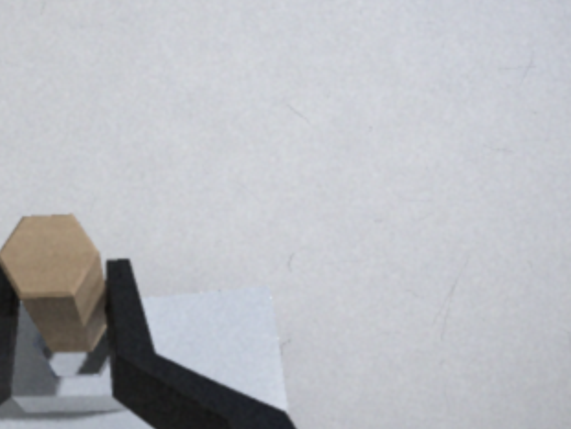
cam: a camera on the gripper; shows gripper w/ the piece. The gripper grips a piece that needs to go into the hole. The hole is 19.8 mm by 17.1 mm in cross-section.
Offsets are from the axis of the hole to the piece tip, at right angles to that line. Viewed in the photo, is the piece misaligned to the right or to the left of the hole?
Left

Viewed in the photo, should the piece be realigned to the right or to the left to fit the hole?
Right

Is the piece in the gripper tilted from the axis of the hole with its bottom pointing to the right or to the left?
right

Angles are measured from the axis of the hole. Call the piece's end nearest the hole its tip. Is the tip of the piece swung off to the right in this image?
Yes.

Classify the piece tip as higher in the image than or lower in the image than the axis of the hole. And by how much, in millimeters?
higher, 3.3 mm

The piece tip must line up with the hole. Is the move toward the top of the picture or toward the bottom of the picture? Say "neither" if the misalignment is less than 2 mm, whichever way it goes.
down

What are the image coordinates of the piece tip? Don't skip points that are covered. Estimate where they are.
(72, 322)

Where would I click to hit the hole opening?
(76, 341)

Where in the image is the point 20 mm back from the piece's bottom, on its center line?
(62, 296)

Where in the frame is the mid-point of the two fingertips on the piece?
(62, 282)

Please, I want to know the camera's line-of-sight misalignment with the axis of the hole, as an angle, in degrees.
14°

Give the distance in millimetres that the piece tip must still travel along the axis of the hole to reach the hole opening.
Unclear when looking along the axis: probably 5 to 21 mm. A look from the side would help.

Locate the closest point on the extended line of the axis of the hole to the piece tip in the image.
(75, 334)

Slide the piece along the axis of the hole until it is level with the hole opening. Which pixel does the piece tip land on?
(73, 329)
